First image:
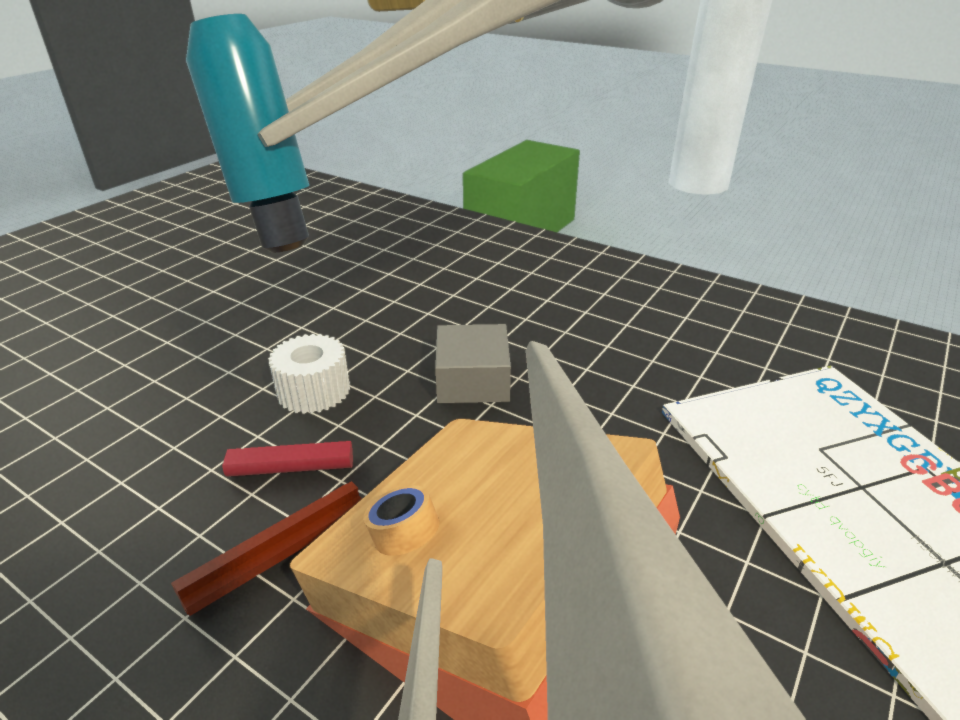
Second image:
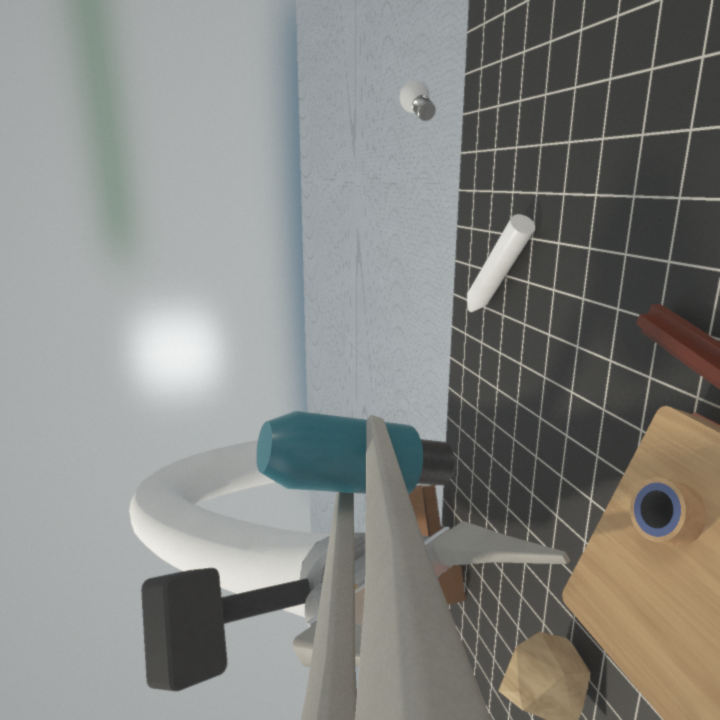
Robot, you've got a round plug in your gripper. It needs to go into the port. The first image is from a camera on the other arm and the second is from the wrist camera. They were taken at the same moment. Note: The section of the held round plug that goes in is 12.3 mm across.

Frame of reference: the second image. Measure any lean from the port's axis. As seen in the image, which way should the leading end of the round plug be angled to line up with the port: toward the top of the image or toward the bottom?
bottom

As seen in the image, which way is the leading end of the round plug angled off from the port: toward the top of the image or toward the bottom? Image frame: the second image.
top

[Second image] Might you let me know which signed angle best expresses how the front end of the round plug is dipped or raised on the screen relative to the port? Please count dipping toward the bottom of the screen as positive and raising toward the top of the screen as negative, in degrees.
-6°

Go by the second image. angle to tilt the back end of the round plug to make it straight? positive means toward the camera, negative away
-2°

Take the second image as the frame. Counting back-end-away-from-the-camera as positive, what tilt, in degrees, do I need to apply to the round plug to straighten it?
2 degrees

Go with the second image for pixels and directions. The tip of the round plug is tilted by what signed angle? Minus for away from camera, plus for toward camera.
-2°
